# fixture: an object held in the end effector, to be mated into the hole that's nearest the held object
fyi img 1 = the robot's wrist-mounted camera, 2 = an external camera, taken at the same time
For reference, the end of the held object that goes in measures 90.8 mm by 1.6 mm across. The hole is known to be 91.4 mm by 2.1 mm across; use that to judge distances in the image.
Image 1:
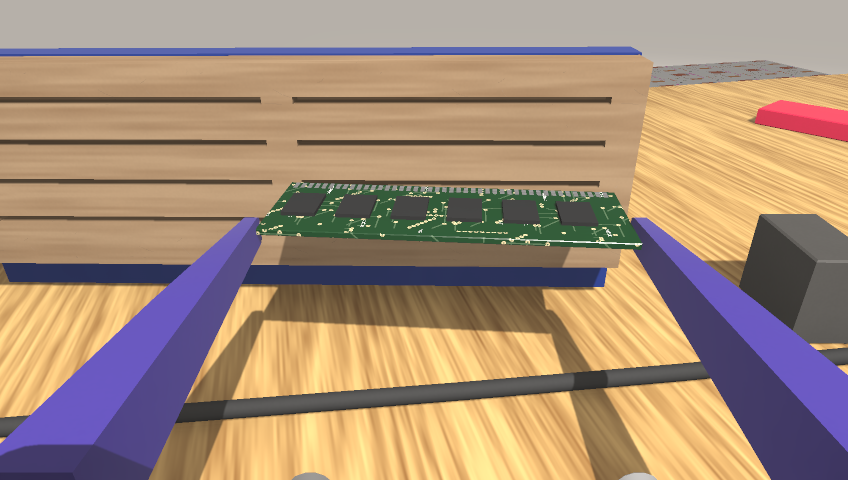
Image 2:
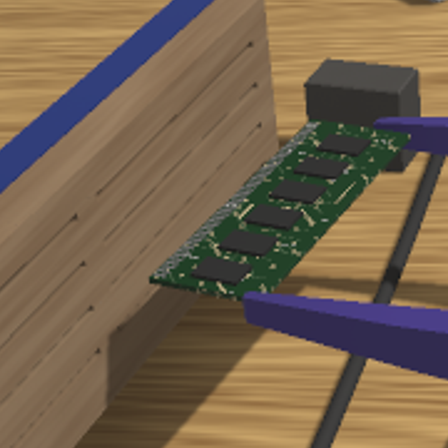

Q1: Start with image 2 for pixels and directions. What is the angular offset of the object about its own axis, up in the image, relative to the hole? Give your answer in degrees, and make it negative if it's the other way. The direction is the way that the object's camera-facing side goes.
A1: 0
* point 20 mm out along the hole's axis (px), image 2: [259, 209]
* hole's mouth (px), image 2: [191, 200]
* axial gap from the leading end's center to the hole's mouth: 14 mm
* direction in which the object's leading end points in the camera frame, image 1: [0.08, -0.46, 0.89]
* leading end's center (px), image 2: [235, 194]
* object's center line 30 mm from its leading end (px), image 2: [338, 212]

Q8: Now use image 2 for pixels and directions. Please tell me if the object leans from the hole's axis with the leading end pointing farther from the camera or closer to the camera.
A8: farther
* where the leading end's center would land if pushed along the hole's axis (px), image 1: [449, 172]
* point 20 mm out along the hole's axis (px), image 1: [450, 210]

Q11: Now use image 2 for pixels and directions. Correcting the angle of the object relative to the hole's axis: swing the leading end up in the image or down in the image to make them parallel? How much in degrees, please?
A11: down, 2 deg

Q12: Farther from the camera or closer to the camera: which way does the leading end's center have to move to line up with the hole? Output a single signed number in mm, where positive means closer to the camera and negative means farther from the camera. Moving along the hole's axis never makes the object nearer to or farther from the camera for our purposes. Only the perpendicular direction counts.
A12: -2

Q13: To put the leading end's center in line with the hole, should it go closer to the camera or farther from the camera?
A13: farther
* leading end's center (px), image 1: [449, 189]
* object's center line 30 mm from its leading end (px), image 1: [444, 237]
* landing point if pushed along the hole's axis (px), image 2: [189, 188]
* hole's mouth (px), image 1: [449, 183]
